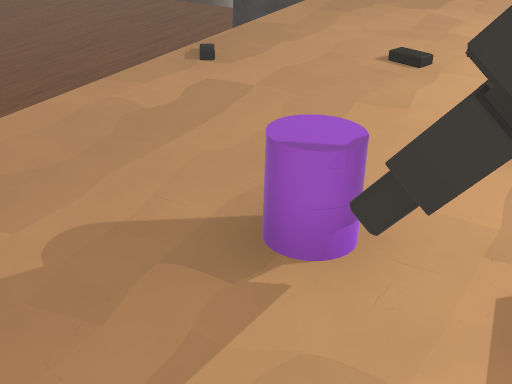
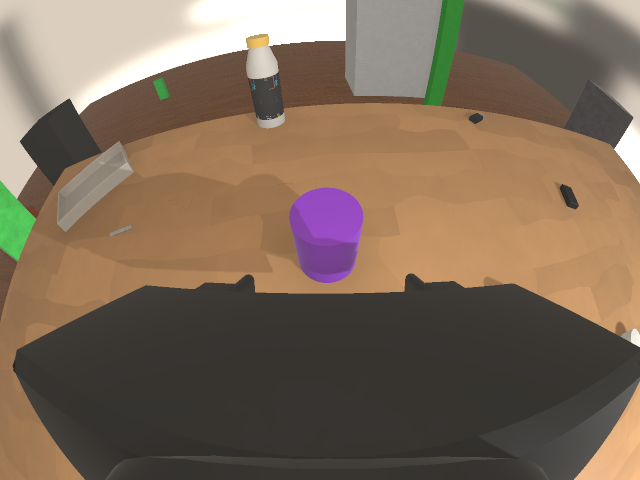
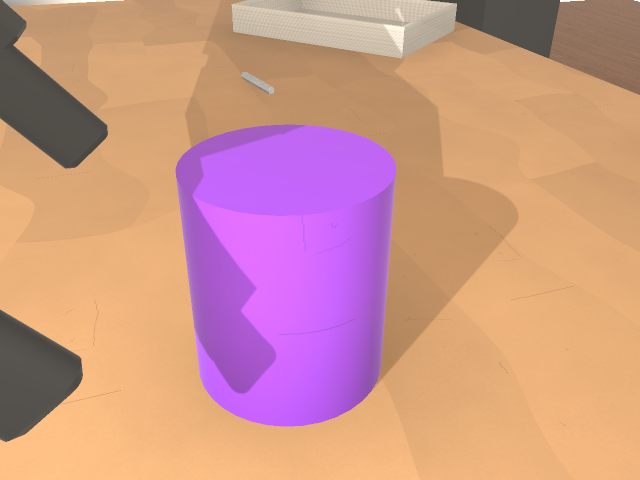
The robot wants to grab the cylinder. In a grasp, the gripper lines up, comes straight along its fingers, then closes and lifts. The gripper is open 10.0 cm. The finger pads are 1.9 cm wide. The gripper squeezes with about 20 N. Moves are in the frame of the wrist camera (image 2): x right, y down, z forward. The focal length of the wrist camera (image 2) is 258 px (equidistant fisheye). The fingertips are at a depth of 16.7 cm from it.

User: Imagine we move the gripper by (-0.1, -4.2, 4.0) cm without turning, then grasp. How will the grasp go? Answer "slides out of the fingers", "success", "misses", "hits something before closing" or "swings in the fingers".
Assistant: success

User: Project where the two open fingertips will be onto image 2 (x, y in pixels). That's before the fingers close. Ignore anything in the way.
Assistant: (265, 227) and (388, 226)

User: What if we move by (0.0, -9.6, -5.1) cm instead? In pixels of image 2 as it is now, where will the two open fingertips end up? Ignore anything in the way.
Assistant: (235, 116) and (429, 114)

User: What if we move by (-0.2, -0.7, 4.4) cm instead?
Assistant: (266, 269) and (385, 269)
